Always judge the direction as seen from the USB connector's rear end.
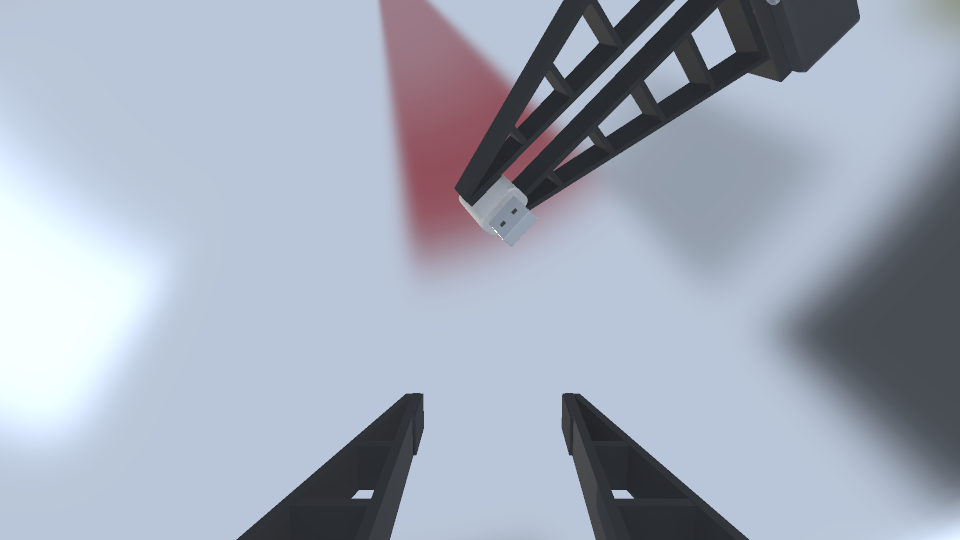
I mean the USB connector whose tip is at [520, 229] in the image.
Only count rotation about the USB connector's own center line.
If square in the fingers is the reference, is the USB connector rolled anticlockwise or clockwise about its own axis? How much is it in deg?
clockwise, 3°
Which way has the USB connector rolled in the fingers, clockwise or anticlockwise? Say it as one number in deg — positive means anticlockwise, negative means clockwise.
-3
